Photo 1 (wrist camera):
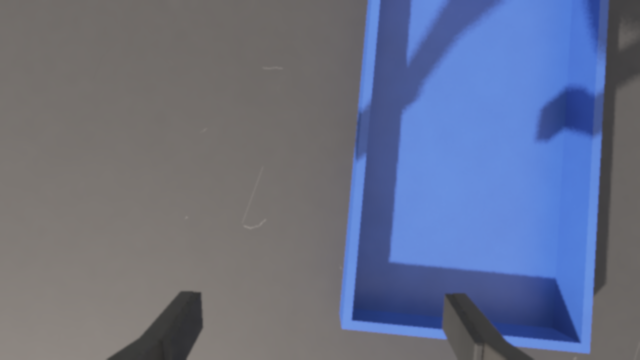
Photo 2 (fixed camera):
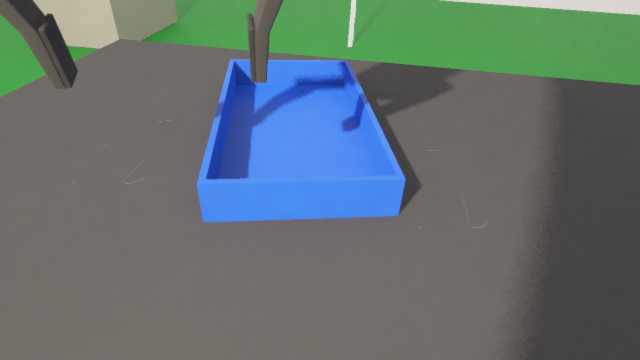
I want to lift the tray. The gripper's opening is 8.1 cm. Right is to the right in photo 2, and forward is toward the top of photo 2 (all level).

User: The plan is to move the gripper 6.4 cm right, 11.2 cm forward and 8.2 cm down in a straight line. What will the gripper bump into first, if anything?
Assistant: The tray
